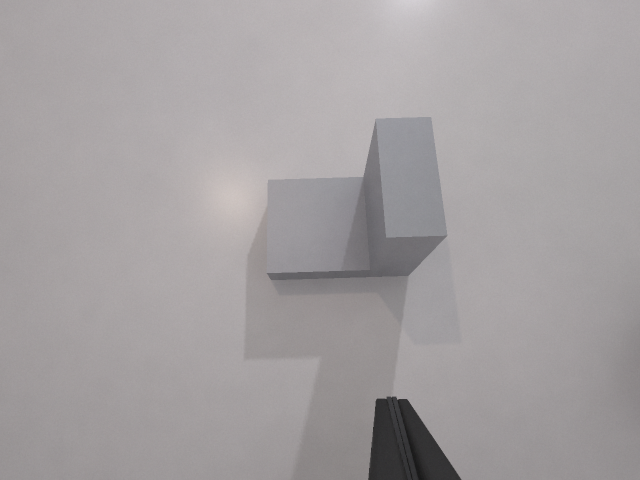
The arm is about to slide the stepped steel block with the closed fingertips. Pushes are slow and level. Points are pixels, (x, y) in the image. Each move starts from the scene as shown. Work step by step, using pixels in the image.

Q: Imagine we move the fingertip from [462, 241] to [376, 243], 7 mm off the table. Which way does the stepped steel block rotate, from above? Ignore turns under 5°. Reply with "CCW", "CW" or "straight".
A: Center of mass: [364, 215]
Looking along the push, its line passes 9 mm left of the center of mass.
Pushing on the left turns it clockwise.
Answer: CW

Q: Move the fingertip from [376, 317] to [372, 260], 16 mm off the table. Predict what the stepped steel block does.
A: Center of mass: [364, 215]
Looking along the push, its line passes 3 mm right of the center of mass.
That leaves almost no lever to turn it.
Answer: It slides along with almost no turn.
